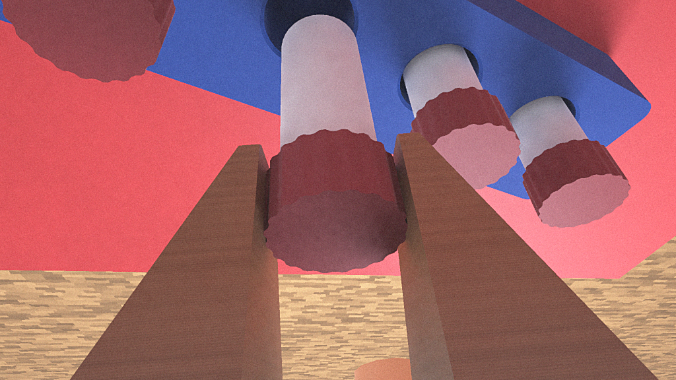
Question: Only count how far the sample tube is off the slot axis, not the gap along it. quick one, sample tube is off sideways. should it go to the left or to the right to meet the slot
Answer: to the left
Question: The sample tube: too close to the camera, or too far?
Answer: Too far
